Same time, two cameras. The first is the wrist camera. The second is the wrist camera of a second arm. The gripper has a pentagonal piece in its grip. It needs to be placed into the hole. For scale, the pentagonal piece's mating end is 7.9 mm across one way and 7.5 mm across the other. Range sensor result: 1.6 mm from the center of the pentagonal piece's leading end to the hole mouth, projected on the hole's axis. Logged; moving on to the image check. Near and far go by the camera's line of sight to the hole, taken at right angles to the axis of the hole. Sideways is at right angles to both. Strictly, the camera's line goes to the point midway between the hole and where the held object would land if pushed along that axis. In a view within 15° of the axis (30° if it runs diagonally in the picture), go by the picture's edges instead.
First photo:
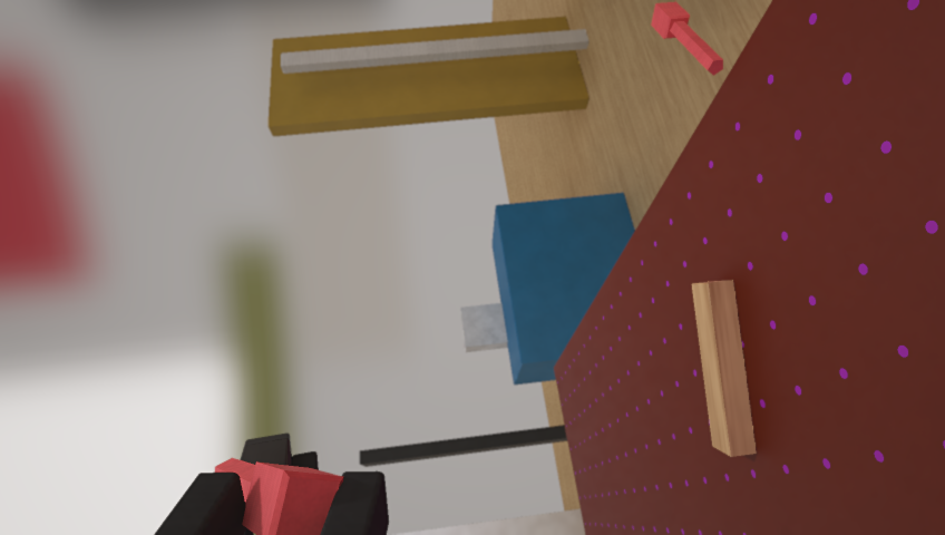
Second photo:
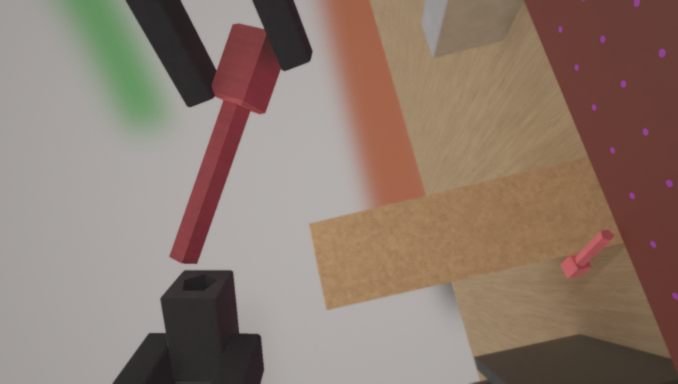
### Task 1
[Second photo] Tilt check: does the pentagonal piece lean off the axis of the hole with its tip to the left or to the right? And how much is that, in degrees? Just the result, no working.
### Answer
Left, 24°

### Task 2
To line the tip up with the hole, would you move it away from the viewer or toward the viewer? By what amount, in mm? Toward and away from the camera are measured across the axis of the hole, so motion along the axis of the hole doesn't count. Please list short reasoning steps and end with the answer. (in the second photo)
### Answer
The second photo: tip at x=183, y=259, hole at x=198, y=282
The first photo: tip at x=227, y=473, hole at x=262, y=498
Let g be the gap along the axis, d the offset away from the second photo's camera, and s the offset to the right in the second photo
s ≈ -3.0 mm
In the second photo it looks 7.5 mm out along the axis: 0.88 g + 0.47 d + 0.01 s = 7.5
In the first photo it looks -6.5 mm out along the axis: 0.45 g - 0.7 d - 0.56 s = -6.5
Solving: g = 1.7 mm, d = 12.8 mm
Final answer: Toward, 12.8 mm

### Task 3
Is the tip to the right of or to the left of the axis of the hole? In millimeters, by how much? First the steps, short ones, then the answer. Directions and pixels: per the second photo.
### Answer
Tip at x=183, y=259, hole at x=198, y=282
Gap along the axis ≈ 1.6 mm
Pushed straight in, it lands at x=184, y=264
Its miss has a component of 11.7 px to the left
Scale that way ≈ 3.91 px/mm
Offset = 11.7 / 3.91 = 3.0 mm
Final answer: Left, 3.0 mm

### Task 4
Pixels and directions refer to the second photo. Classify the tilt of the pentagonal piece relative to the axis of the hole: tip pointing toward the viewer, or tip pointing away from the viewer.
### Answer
Toward

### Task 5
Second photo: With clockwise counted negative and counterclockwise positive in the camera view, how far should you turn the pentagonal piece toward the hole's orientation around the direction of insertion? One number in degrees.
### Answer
+22°

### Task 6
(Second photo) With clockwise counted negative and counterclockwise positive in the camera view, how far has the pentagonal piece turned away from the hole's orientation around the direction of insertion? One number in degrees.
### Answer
-22°
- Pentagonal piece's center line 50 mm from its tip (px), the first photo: x=279, y=495
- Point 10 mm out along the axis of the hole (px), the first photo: x=259, y=516
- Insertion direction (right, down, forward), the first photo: [-0.30, -0.07, 0.95]
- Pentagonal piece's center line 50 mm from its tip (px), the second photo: x=240, y=95
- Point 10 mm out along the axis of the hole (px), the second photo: x=194, y=248
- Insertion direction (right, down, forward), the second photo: [0.01, 0.96, 0.29]
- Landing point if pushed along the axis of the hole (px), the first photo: x=228, y=470

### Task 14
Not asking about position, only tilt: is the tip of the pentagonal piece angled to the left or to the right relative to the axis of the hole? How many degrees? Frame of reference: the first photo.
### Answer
Left, 14°

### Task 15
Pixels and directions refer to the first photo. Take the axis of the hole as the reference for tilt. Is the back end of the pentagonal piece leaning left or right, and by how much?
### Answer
Right, 14°
